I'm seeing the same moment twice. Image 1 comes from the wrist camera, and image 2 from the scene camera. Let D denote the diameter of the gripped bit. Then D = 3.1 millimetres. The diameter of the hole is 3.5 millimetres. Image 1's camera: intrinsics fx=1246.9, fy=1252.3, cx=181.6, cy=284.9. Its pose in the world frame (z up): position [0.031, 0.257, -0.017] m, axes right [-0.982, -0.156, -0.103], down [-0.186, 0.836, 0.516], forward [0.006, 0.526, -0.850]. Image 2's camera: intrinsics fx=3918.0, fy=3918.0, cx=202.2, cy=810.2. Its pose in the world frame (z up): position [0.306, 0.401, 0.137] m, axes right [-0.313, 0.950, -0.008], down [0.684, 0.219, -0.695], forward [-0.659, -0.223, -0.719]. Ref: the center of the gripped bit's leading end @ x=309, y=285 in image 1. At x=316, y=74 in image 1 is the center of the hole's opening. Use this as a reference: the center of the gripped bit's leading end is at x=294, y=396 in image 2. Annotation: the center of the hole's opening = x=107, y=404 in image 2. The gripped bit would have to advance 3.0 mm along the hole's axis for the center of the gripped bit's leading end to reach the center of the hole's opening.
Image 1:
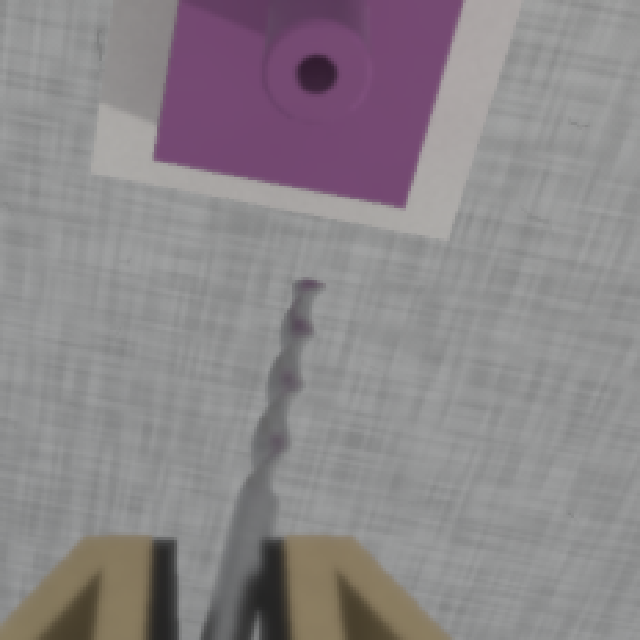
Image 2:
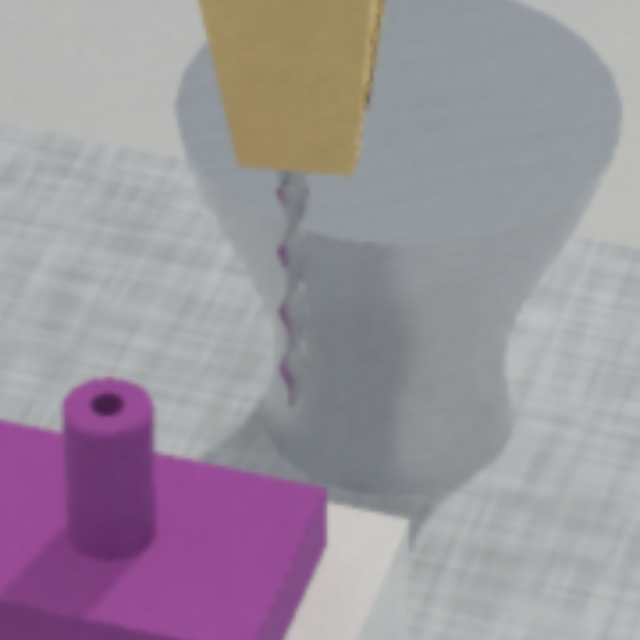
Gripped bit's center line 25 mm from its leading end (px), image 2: x=292, y=209
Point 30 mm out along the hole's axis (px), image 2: x=99, y=159
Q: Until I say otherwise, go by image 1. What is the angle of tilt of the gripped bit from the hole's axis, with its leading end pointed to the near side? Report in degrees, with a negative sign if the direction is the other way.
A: 0
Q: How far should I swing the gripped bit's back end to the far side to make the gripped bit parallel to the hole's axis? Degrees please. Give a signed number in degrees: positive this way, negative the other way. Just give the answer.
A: 0
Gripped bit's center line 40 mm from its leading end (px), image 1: x=232, y=612
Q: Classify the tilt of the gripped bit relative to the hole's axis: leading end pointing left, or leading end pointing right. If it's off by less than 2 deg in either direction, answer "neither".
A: Right
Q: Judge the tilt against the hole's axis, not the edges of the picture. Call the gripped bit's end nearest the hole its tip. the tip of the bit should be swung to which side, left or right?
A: left
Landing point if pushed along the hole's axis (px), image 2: x=293, y=420
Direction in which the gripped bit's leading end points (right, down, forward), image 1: [0.21, -0.51, 0.84]
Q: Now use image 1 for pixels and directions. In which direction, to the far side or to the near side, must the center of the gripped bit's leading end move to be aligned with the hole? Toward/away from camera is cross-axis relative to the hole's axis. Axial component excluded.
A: Near side
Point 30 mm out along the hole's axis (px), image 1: x=311, y=252
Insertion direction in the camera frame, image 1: [0.10, -0.52, 0.85]
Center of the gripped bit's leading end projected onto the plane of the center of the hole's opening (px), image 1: x=309, y=268
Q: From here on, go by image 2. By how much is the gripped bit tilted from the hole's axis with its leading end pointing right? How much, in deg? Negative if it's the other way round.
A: 1
